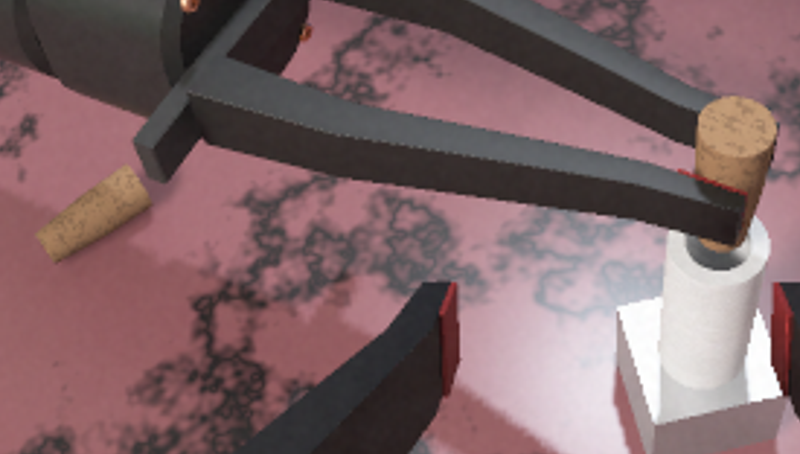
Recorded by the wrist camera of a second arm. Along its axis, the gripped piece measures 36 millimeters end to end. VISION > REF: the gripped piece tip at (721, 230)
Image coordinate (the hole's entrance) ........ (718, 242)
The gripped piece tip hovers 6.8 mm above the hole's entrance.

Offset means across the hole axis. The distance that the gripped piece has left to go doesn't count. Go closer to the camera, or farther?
Farther.
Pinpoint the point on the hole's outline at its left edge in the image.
(685, 237)
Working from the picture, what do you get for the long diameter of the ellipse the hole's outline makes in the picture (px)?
68 px
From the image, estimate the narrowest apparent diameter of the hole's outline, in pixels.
55 px
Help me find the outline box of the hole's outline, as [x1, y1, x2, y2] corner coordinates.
[685, 215, 752, 270]
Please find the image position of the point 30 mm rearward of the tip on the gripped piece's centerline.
(734, 144)
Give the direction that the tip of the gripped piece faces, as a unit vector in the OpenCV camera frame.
[-0.01, 0.53, 0.85]
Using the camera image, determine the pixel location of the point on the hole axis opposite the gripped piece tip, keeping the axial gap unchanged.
(721, 225)
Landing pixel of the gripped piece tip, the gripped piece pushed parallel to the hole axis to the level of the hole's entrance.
(719, 248)
